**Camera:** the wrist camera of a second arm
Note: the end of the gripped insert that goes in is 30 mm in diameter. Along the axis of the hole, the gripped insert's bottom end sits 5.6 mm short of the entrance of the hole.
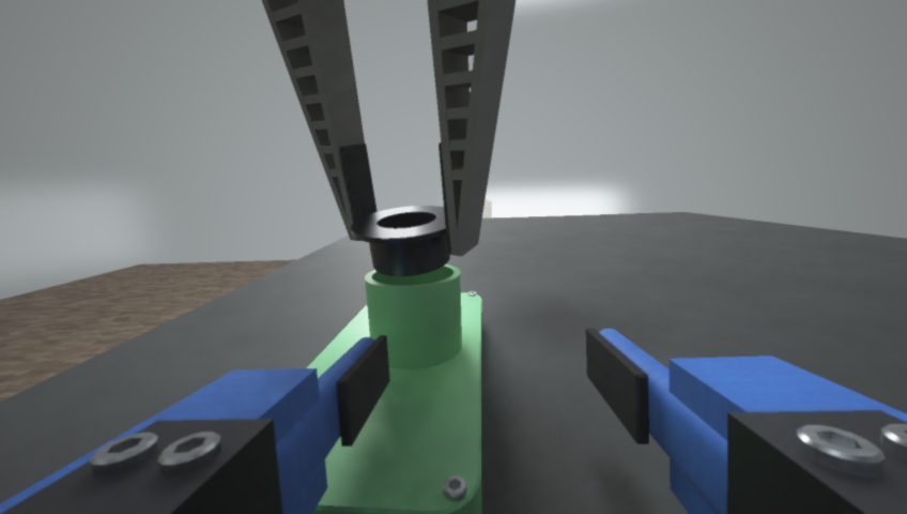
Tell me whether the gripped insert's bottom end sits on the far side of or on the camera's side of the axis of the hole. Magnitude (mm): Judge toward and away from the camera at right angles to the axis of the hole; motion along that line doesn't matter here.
0.2 mm to the camera's side
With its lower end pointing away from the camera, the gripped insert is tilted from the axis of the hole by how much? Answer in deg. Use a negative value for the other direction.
10.0
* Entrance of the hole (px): (413, 273)
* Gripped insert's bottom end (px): (412, 259)
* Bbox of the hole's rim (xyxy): [371, 263, 453, 285]
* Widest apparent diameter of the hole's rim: 82 px
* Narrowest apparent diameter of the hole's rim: 21 px
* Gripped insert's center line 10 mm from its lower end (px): (408, 235)
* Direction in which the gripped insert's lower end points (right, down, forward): [0.07, 0.92, 0.38]
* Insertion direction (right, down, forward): [0.03, 0.98, 0.21]
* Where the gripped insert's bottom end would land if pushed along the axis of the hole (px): (412, 273)
